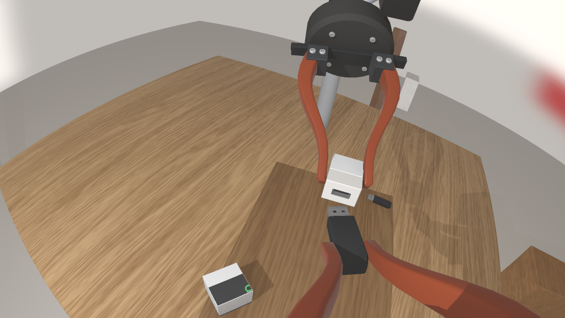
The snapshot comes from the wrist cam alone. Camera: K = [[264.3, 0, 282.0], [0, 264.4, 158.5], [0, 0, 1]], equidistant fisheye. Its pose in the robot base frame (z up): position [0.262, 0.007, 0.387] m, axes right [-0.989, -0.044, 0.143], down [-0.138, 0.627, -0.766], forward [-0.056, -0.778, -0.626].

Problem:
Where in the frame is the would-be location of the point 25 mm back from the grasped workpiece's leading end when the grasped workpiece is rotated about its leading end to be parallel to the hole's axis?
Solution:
[330, 238]
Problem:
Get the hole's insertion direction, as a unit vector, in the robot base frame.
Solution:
[-0.26, -0.96, -0.06]
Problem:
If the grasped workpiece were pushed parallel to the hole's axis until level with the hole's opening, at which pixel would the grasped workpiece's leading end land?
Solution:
[338, 199]
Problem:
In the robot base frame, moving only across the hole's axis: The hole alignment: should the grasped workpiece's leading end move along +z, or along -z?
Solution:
+z
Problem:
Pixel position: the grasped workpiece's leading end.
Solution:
[337, 209]
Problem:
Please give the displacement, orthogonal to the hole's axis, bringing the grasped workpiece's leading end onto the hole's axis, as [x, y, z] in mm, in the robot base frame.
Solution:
[0.1, -0.4, 5.3]
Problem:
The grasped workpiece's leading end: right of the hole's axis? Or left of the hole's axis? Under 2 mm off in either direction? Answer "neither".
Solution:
neither
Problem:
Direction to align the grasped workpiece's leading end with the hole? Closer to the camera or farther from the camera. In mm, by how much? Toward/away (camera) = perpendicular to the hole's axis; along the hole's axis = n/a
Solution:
5 mm closer
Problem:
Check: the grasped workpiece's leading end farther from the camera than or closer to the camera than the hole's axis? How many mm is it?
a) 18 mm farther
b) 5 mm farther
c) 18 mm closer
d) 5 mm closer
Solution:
b
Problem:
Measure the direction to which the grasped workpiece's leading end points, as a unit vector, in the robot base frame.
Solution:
[0.01, -0.97, -0.24]
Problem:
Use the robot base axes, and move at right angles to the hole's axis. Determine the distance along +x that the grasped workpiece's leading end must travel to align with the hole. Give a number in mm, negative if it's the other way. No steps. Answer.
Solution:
0
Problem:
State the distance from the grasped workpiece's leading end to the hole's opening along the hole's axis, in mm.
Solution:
9
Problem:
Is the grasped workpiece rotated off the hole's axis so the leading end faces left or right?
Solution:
left
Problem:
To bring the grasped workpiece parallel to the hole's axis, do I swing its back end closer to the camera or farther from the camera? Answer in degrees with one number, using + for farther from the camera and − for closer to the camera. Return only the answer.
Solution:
8
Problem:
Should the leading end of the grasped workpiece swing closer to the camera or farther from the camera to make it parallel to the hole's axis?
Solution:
closer
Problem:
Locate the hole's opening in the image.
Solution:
[340, 193]
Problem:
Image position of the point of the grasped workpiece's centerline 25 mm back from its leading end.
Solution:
[344, 235]
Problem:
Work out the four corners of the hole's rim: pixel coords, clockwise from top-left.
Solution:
[332, 188], [351, 193], [349, 199], [330, 194]
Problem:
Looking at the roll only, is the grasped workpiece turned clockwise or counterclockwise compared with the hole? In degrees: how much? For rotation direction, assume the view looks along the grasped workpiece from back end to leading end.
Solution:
8 degrees counterclockwise
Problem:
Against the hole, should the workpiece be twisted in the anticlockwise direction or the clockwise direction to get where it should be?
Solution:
clockwise
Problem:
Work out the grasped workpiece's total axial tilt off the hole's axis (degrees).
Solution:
19
